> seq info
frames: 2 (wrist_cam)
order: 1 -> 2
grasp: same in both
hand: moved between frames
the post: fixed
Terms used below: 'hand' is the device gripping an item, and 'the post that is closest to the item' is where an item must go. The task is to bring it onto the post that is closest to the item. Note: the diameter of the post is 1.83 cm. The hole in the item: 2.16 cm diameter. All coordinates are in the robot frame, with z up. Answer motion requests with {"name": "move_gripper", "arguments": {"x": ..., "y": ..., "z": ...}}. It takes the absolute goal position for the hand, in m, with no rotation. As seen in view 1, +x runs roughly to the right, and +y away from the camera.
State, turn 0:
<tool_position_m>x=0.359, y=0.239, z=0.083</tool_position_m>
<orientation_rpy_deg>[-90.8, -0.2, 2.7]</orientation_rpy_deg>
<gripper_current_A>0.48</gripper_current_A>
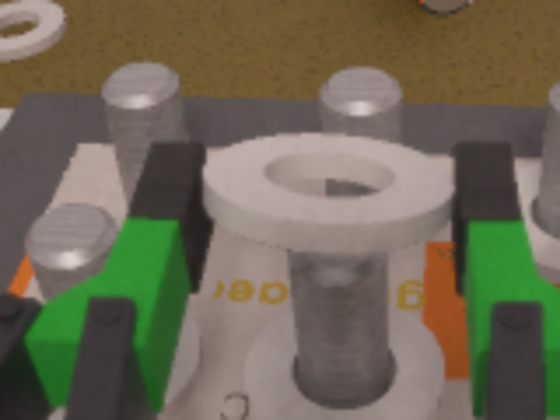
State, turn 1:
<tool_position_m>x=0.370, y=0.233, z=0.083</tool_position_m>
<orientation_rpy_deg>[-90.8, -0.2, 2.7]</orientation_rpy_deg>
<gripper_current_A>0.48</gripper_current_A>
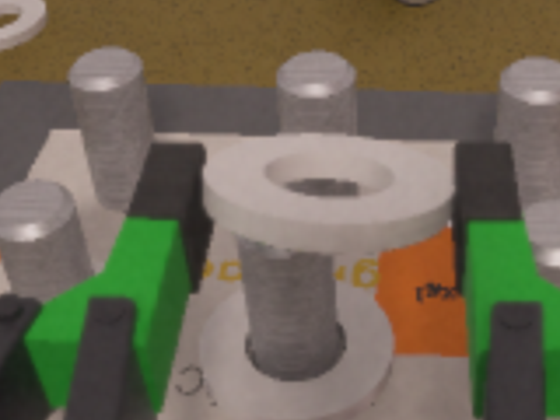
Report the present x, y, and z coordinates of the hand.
x=0.370, y=0.233, z=0.083

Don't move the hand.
{"name": "move_gripper", "arguments": {"x": 0.370, "y": 0.233, "z": 0.083}}

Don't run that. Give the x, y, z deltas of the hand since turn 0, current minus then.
x=0.011, y=-0.006, z=0.000
